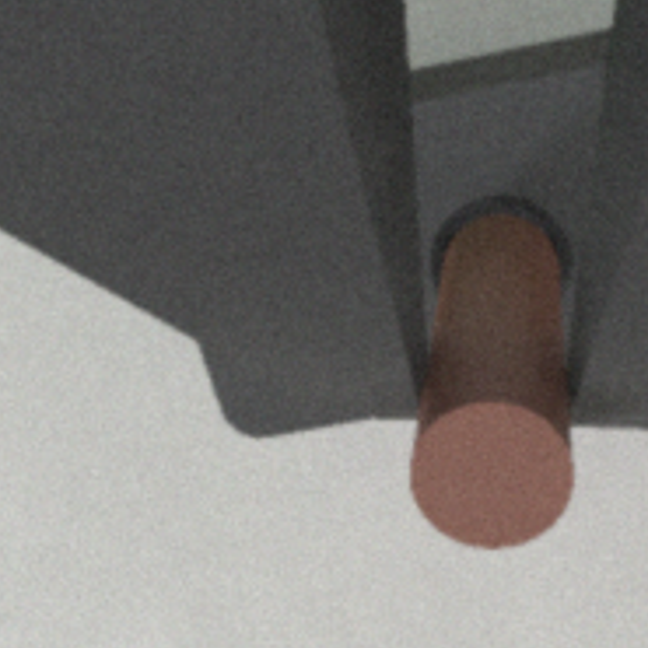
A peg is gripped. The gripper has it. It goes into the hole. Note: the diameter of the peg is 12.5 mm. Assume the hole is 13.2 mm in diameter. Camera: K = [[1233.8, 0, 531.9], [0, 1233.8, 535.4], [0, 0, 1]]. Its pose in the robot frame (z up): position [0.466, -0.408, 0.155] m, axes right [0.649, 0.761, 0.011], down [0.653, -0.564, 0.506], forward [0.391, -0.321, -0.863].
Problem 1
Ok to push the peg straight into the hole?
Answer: Yes. It's lined up and straight, so guide it straight in.
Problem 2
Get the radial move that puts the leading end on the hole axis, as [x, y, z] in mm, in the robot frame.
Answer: [0.0, 0.0, 0.0]
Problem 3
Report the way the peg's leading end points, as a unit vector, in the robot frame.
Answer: [0.00, 0.00, -1.00]
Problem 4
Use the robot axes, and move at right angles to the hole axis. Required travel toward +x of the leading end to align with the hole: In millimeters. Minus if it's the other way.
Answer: 0.0
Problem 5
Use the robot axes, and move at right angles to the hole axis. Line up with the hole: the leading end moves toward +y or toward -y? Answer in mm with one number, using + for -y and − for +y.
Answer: 0.0
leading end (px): [501, 270]
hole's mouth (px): [501, 266]
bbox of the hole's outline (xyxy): [442, 207, 560, 322]
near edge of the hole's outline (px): [503, 207]
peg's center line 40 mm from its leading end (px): [494, 426]
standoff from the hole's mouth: 1.5 mm
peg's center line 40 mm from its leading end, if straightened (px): [496, 427]
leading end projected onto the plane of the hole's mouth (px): [501, 266]
